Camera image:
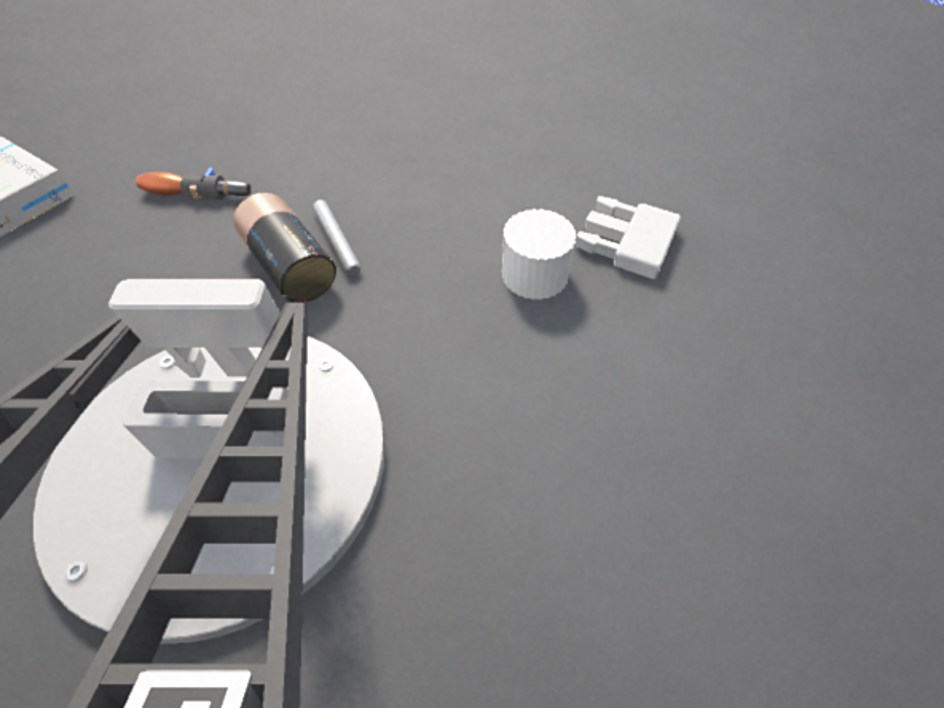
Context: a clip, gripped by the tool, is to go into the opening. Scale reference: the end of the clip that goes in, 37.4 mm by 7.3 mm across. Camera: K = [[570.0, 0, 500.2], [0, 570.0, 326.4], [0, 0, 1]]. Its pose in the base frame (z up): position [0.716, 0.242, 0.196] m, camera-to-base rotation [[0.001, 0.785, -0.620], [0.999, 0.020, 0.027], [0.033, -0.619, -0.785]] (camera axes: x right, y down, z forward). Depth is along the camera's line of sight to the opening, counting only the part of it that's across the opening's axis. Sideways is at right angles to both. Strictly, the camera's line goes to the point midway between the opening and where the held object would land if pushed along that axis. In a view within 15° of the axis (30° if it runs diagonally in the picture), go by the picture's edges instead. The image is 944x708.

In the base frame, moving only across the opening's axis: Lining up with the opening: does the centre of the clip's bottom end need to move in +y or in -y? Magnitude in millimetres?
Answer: 10 mm -y
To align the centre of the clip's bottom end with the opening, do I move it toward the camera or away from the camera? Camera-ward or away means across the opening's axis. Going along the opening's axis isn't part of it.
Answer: toward
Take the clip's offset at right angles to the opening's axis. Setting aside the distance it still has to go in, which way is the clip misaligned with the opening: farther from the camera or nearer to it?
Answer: Farther
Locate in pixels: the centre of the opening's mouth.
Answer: x=205, y=402
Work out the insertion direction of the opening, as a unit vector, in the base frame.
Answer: [0.00, 0.00, -1.00]
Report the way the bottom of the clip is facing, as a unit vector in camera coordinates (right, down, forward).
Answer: [0.00, 0.56, 0.83]
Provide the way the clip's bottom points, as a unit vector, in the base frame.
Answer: [-0.07, 0.03, -1.00]
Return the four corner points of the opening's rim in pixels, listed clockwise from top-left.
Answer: x=150, y=390, x=268, y=392, x=261, y=415, x=140, y=413
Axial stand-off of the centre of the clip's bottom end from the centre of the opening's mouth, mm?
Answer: 4 mm
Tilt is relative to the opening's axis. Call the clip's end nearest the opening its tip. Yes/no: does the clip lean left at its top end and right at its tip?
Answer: yes
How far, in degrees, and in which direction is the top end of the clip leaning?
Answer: 4° to the left
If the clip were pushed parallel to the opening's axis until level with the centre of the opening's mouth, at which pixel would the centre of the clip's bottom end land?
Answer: x=246, y=374
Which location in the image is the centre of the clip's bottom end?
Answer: x=242, y=368
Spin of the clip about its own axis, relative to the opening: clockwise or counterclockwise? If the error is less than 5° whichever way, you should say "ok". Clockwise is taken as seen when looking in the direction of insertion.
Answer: ok
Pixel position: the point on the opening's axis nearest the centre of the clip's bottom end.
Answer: x=201, y=397
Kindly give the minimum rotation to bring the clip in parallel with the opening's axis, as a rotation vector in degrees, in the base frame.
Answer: [-2, -4, 0]
